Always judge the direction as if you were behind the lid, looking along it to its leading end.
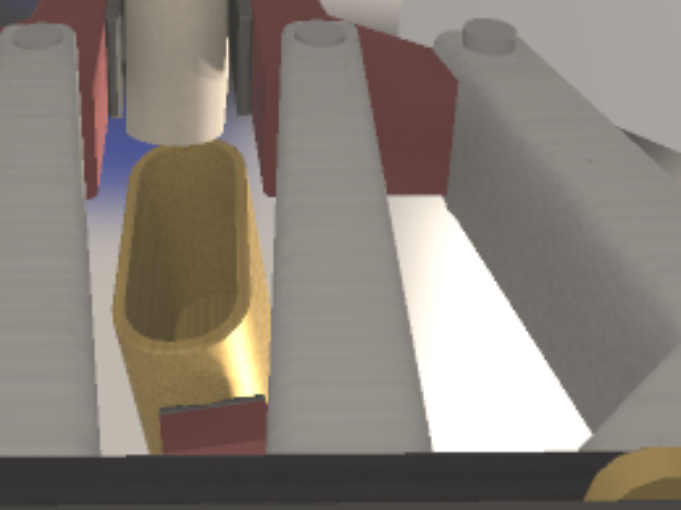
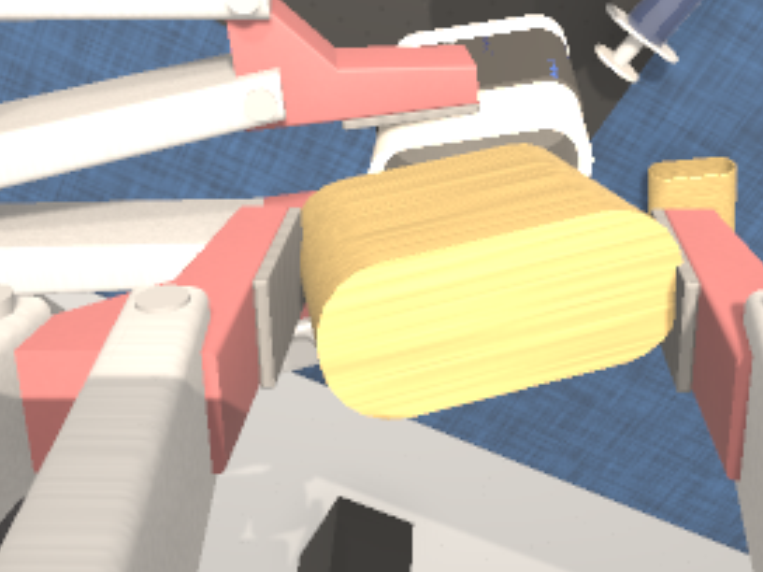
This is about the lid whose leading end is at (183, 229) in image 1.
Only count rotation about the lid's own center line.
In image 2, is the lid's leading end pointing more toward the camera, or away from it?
Away

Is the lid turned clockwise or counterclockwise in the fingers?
Counterclockwise

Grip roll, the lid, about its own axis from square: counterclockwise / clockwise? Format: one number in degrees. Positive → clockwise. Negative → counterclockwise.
-9
